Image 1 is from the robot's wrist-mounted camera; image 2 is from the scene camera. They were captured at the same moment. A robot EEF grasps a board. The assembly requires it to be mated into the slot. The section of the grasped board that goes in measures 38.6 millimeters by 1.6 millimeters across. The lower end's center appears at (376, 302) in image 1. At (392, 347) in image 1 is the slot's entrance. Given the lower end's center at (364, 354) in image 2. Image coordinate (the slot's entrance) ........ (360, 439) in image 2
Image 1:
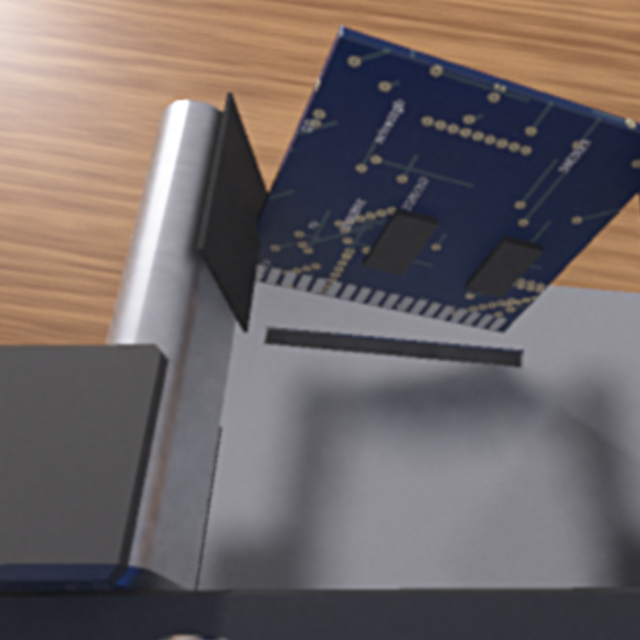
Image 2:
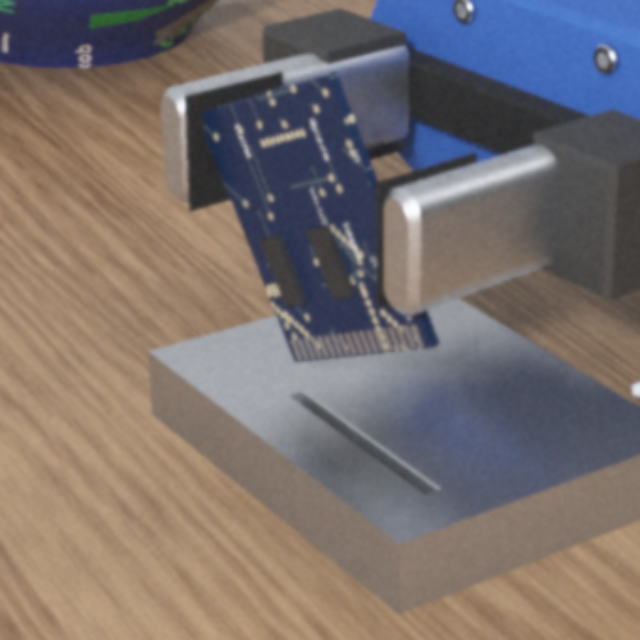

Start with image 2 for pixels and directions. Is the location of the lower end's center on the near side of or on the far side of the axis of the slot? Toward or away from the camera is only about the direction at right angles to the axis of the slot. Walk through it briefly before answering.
Image 2: lower end at (364, 354), slot at (360, 439)
Image 1: lower end at (376, 302), slot at (392, 347)
Let g be the gap along the axis, d the offset away from image 2's camera, and s the offset to the right in image 2
s ≈ 0.6 mm
In image 2 it looks 13.2 mm out along the axis: 0.88 g + 0.48 d = 13.2
In image 1 it looks 6.3 mm out along the axis: 0.39 g - 0.72 d - 0.58 s = 6.3
Solving: g = 15.5 mm, d = -0.9 mm
So: Near side

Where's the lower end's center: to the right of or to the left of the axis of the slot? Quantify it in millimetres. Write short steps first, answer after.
Lower end at (364, 354), slot at (360, 439)
Gap along the axis ≈ 15.6 mm
Pushed straight in, it lands at (364, 441)
Its miss has a component of 4.1 px right
Scale that way ≈ 6.32 px/mm
Offset = 4.1 / 6.32 = 0.6 mm
So: Right, 0.6 mm

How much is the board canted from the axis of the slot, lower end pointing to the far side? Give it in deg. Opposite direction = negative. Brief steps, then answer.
If it were straight, the board would be seen about 64° from end-on
It's seen about 80° from end-on
Its top leans 80 - 64 = 16° to the far side, so its lower end points to the near side
So: -16

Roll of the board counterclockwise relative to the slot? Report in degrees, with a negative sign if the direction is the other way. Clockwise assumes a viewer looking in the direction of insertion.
6

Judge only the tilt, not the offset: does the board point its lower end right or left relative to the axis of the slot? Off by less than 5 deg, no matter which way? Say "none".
Right
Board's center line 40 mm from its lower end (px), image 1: (510, 110)
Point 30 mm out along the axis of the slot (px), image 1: (374, 251)
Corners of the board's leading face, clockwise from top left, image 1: (236, 267), (501, 324), (502, 333), (234, 277)
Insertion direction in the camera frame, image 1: [0.00, 0.54, 0.84]
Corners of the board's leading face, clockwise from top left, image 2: (295, 363), (302, 359), (440, 344), (432, 348)
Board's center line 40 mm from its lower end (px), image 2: (271, 113)
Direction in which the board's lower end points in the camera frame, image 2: [0.34, 0.93, 0.17]
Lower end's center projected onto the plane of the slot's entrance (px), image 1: (385, 347)
